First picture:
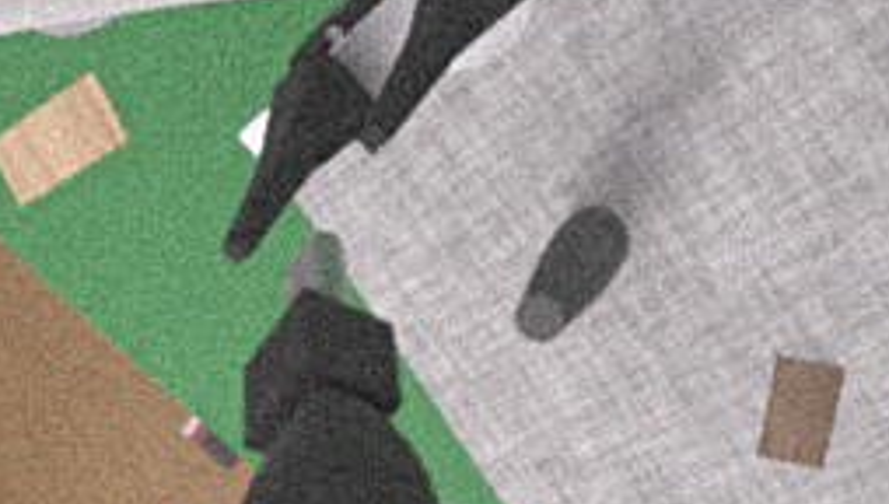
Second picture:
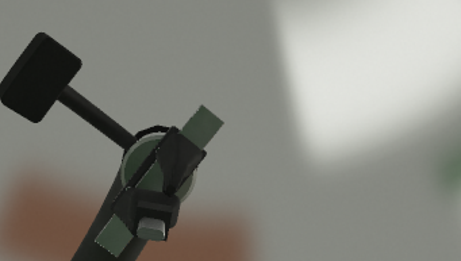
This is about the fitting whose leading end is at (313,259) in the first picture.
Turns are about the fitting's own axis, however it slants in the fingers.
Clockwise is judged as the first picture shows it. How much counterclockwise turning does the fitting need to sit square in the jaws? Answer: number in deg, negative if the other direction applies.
28
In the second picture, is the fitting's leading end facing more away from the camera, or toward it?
Toward
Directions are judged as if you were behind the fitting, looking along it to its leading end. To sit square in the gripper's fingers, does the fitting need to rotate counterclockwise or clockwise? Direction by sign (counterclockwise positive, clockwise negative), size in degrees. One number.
28
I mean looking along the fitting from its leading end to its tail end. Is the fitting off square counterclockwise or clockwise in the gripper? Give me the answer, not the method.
Counterclockwise
